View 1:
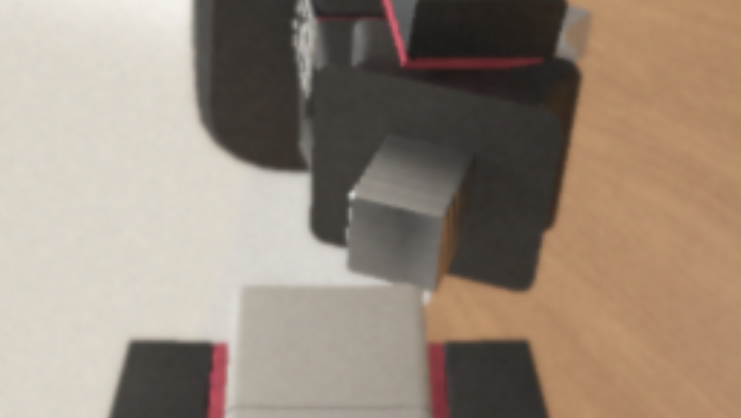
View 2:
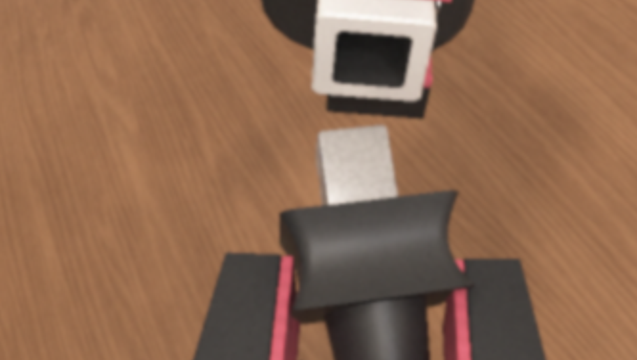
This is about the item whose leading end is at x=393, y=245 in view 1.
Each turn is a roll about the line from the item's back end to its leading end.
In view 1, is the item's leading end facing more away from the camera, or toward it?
Toward
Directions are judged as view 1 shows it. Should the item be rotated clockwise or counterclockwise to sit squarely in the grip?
Clockwise
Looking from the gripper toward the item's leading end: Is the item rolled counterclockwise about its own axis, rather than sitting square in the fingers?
No
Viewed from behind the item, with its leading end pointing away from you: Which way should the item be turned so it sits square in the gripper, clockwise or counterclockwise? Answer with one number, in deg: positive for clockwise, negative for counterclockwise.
-6
